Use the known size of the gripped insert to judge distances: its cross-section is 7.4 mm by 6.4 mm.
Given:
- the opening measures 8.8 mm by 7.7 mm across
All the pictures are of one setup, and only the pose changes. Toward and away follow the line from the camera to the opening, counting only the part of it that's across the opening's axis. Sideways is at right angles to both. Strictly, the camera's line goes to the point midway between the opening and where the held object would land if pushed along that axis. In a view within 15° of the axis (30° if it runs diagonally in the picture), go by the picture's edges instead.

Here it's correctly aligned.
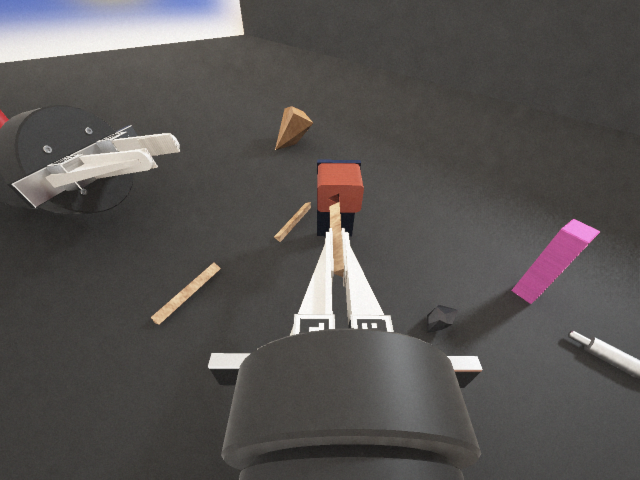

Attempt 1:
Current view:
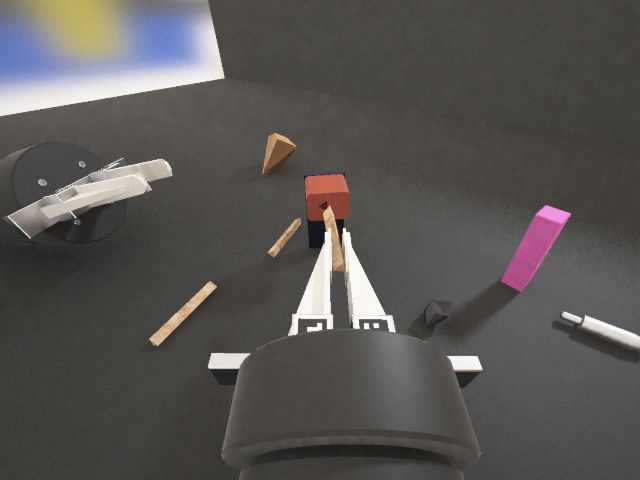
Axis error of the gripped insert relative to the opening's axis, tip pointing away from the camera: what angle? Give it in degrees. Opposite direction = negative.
1.0
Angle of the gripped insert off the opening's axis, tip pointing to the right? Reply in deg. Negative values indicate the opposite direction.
-1.0
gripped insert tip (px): [328, 210]
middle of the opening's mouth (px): [324, 206]

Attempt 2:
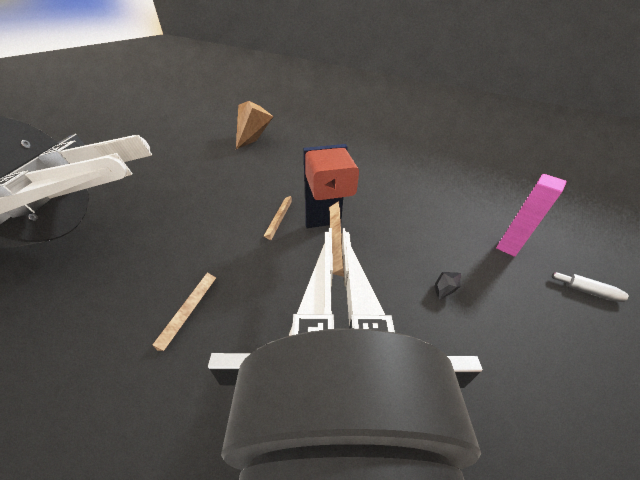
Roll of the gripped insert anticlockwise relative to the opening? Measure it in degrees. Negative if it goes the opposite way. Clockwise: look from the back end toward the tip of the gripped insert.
10.0
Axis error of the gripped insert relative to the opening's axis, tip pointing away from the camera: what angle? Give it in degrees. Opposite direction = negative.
5.4
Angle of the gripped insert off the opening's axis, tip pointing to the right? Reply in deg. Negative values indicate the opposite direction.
12.4
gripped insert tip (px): [335, 206]
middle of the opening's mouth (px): [331, 184]
